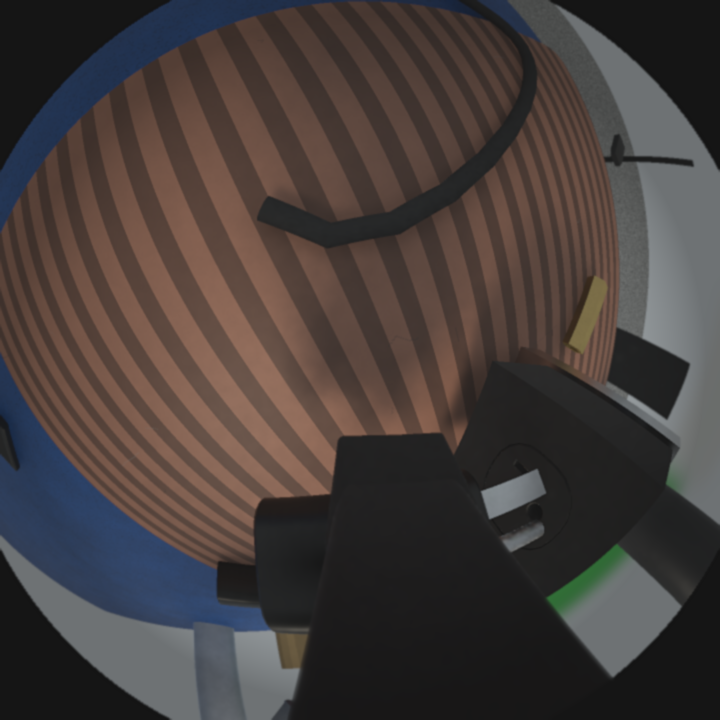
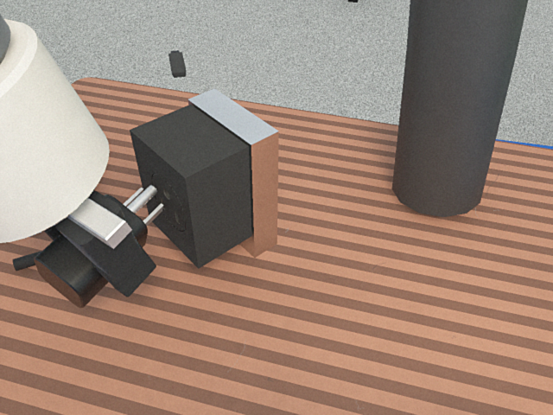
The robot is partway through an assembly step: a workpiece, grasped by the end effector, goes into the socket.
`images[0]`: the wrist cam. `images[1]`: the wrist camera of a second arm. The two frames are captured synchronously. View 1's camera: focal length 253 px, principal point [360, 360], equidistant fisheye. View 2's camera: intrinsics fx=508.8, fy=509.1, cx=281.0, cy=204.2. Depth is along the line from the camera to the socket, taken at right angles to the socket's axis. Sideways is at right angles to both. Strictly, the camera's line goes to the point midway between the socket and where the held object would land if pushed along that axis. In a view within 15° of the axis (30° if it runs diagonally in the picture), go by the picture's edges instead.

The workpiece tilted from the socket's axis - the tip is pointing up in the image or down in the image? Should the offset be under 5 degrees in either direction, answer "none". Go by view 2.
Up
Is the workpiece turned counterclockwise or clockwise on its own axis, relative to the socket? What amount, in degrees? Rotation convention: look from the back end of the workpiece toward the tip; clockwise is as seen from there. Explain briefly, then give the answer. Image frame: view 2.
Across its tip, its midline runs from [141, 185] to [164, 203]
Matched to the socket, that would run from [142, 188] to [163, 199]
So it's rolled about 26° clockwise
Answer: 26 degrees clockwise
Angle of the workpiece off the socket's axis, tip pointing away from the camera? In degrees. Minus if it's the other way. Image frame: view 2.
5
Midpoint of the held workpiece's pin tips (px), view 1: [533, 506]
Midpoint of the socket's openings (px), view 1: [521, 498]
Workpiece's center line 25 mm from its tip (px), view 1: [441, 542]
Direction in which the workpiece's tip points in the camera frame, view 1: [0.99, -0.13, 0.08]
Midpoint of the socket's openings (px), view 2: [168, 203]
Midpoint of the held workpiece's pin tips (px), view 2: [153, 194]
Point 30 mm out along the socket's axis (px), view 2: [113, 231]
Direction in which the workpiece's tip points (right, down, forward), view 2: [0.55, -0.66, 0.52]
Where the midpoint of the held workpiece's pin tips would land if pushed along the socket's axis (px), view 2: [161, 189]
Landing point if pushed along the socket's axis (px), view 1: [543, 500]
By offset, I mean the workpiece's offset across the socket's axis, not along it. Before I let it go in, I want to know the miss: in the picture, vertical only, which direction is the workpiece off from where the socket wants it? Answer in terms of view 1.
Down
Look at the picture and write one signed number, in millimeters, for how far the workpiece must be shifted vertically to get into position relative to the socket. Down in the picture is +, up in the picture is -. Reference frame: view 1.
-3.6 mm
